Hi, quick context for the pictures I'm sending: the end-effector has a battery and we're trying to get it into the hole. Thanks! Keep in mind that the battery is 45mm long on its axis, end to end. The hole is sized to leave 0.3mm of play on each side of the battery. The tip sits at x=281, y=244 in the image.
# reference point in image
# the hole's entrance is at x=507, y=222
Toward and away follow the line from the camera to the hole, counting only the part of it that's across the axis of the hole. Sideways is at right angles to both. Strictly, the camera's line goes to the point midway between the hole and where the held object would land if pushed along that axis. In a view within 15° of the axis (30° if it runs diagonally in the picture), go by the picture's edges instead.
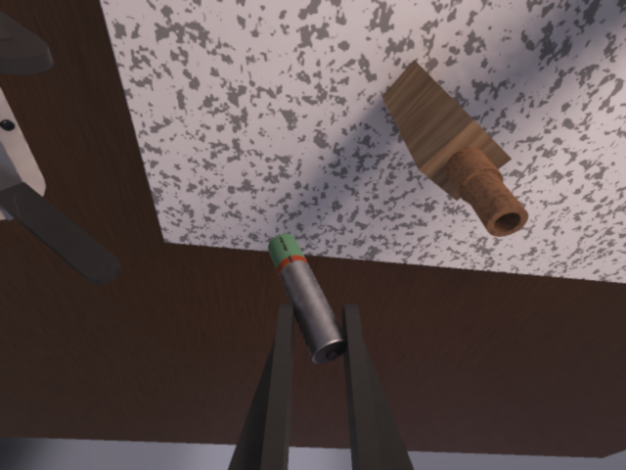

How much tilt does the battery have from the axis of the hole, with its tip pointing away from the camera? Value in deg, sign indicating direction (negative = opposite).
-9
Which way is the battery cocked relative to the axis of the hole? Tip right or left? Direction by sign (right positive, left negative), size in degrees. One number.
-19
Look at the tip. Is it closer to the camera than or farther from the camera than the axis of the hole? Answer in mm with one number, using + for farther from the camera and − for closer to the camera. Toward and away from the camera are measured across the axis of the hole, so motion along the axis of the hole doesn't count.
-51
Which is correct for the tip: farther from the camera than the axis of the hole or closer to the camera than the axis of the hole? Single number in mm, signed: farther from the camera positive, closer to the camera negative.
-51
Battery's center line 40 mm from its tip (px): x=325, y=339
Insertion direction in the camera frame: [0.00, -0.67, 0.74]
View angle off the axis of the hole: 49°
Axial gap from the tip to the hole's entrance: 26 mm
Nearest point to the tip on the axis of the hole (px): x=538, y=265
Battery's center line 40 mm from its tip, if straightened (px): x=270, y=349
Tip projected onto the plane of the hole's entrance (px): x=286, y=202
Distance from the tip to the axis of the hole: 99 mm
